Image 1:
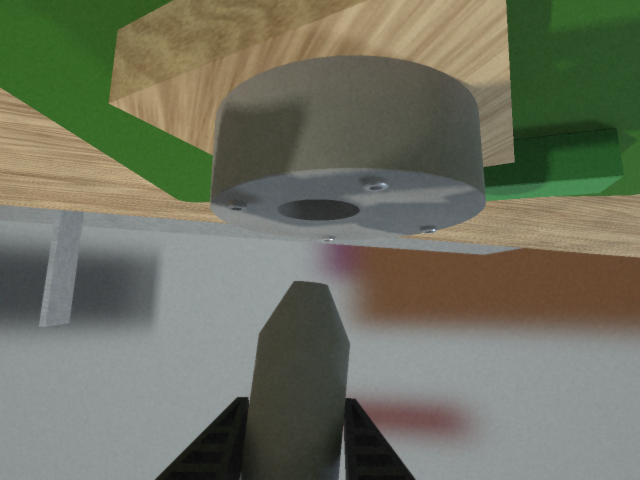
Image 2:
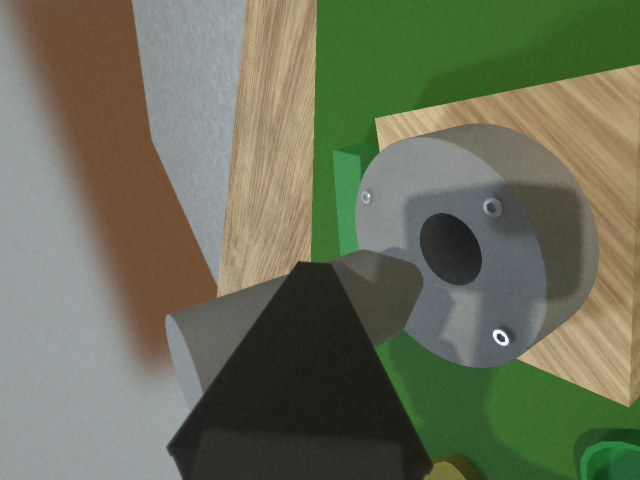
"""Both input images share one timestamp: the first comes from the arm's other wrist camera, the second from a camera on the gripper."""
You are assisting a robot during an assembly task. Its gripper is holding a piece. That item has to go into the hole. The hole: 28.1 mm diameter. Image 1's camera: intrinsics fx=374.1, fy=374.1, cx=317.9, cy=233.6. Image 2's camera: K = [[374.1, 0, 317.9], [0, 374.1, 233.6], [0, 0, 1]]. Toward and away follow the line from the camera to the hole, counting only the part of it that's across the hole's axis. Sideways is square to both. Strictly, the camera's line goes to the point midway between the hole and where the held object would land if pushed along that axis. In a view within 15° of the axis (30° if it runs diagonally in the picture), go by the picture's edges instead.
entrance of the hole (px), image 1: (318, 211)
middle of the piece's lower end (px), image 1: (310, 283)
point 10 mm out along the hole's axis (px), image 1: (318, 240)
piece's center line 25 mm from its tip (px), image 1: (301, 366)
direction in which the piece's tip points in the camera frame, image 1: [0.11, -0.97, 0.22]
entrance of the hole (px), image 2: (448, 249)
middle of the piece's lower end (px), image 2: (410, 277)
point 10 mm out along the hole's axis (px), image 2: (429, 258)
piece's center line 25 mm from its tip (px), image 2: (351, 302)
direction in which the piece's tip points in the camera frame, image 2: [0.81, -0.23, 0.54]
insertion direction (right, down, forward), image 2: [0.84, -0.29, 0.46]
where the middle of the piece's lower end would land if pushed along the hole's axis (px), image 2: (460, 253)
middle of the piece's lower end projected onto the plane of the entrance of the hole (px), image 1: (311, 207)
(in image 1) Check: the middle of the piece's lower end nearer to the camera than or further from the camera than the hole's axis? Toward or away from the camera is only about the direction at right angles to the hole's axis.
nearer
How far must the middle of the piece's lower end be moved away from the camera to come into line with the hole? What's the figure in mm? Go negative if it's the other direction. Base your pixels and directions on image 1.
5.0
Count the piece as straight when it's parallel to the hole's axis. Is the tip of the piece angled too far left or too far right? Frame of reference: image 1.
Too far right
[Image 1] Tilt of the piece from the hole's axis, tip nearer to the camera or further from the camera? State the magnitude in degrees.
1° further
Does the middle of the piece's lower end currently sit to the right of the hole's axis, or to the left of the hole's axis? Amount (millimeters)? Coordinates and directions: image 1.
2.3 mm left
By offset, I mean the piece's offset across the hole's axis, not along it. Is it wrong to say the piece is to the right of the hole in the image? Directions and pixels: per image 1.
Yes
